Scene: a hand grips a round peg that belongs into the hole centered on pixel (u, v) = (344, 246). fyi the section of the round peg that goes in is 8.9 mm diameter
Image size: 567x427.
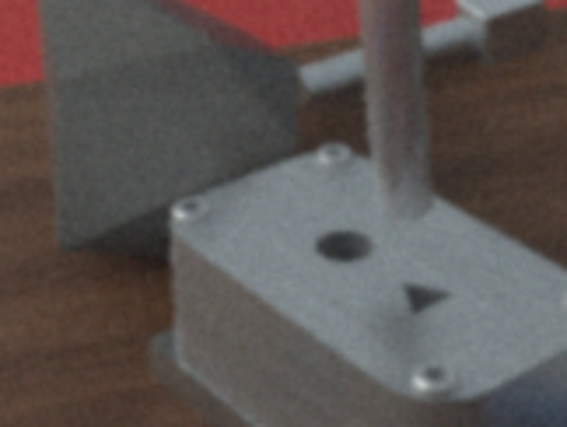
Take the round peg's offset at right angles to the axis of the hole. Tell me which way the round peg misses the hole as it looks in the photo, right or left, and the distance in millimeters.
Right, 9.2 millimeters
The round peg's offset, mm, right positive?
9.2 mm
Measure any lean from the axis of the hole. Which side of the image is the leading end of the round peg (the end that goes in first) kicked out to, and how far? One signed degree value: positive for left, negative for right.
-5°
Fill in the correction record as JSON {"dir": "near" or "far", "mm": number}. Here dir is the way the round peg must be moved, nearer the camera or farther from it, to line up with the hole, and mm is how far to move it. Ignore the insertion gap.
{"dir": "far", "mm": 5.6}
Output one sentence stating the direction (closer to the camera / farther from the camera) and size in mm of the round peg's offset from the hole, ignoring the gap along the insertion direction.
The round peg is 5.6 mm closer to the camera.
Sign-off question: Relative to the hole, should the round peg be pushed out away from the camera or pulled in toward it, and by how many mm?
Out away from the camera, 5.6 mm
